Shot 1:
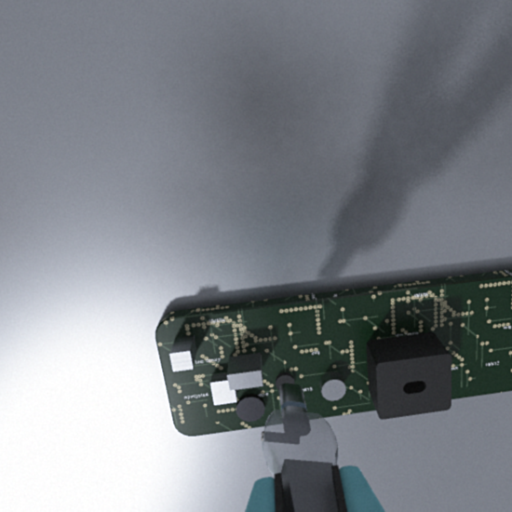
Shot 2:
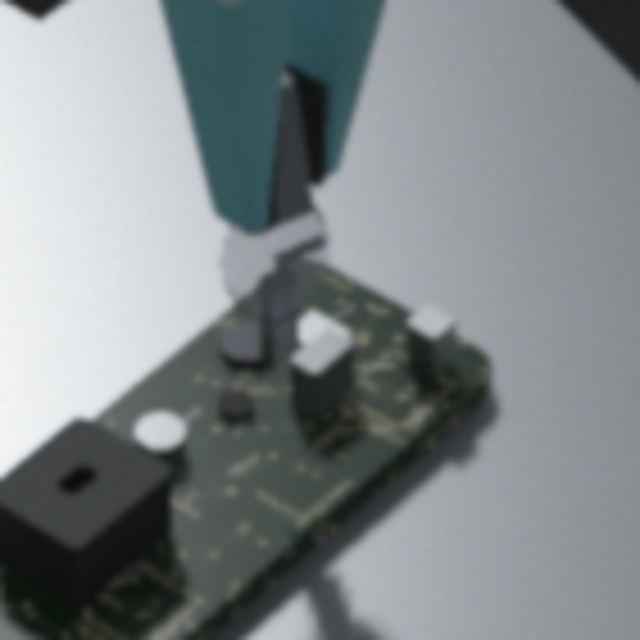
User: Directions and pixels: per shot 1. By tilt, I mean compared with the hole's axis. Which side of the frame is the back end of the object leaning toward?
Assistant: Right

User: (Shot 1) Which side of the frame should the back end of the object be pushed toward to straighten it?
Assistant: Left

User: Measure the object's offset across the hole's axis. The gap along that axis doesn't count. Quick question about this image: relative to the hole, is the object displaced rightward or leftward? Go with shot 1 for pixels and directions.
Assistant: It's displaced leftward.

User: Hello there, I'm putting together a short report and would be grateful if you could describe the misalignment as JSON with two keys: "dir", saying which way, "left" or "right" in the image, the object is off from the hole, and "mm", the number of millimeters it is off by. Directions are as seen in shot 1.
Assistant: {"dir": "left", "mm": 27}

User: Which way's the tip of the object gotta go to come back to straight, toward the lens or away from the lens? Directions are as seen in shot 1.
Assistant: Away

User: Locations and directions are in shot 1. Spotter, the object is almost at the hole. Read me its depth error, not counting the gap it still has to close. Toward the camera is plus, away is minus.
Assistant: +14 mm

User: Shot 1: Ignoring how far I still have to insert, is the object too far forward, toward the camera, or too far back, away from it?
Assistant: It's too far forward.

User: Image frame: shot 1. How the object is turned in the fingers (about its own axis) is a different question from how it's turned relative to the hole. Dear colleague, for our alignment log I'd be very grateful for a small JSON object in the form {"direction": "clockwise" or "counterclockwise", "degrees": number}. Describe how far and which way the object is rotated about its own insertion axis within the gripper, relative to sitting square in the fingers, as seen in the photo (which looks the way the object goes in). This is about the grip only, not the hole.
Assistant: {"direction": "clockwise", "degrees": 18}

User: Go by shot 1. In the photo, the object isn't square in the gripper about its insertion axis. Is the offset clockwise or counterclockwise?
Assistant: Clockwise

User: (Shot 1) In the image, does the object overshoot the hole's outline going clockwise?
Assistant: Yes.

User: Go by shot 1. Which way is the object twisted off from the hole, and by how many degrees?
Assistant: Clockwise, 18°

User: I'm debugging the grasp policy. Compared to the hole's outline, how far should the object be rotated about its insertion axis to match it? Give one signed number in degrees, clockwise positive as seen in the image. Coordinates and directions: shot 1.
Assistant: -18°
